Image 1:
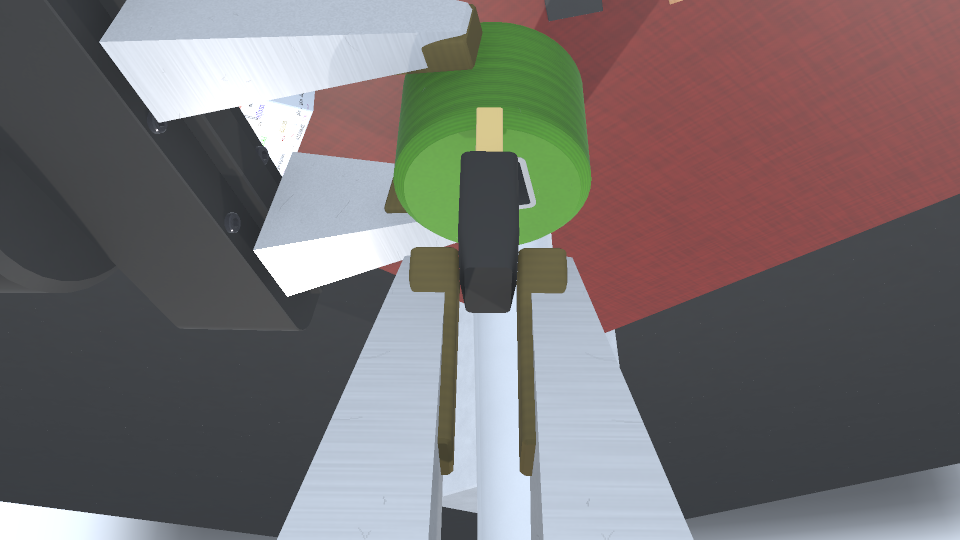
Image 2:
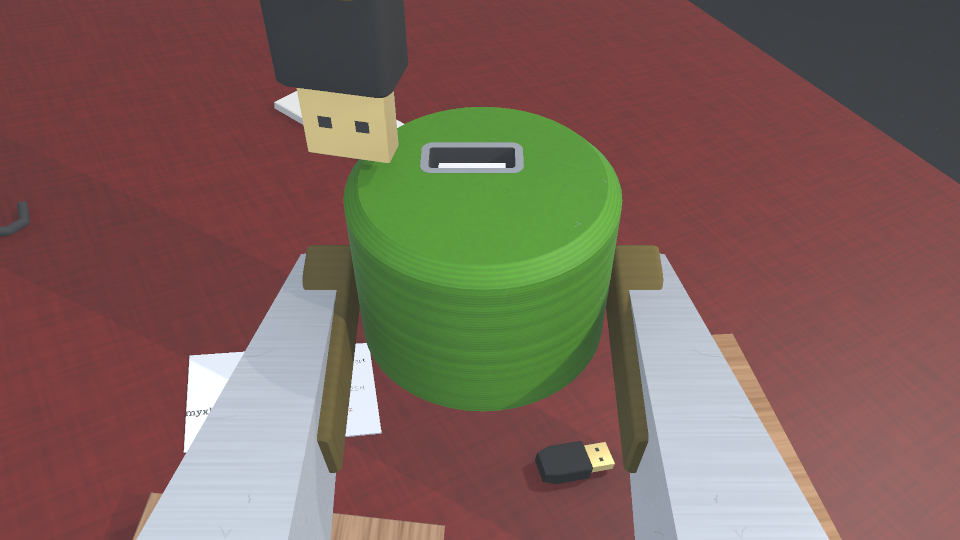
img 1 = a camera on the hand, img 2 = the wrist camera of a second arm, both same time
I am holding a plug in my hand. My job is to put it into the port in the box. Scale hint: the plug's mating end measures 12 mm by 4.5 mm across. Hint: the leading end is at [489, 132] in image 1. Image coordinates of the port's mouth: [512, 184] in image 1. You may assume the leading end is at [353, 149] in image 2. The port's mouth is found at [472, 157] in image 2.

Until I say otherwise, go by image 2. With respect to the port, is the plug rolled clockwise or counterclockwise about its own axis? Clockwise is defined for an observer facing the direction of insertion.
clockwise

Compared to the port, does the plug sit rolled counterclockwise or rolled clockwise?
clockwise

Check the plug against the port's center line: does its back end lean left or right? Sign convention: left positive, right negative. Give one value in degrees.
0

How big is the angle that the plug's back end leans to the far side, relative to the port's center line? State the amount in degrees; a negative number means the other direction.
0

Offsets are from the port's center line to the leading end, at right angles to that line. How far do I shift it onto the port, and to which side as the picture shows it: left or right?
16.6 mm to the right

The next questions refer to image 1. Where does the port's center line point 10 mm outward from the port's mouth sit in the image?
[513, 224]

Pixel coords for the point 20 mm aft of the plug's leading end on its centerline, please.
[488, 218]

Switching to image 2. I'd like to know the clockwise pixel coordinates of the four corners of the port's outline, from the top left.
[429, 147], [514, 147], [515, 168], [428, 168]

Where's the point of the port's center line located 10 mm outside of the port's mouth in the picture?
[471, 98]

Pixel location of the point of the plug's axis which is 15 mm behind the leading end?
[340, 54]

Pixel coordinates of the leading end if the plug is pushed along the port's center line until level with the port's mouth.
[355, 161]

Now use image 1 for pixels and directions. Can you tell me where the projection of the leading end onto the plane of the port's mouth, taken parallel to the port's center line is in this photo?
[489, 123]

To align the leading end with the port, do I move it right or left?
right

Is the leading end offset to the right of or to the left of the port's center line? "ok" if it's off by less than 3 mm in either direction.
left

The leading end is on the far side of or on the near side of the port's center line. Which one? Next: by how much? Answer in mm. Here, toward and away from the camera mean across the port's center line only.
16.1 mm to the near side
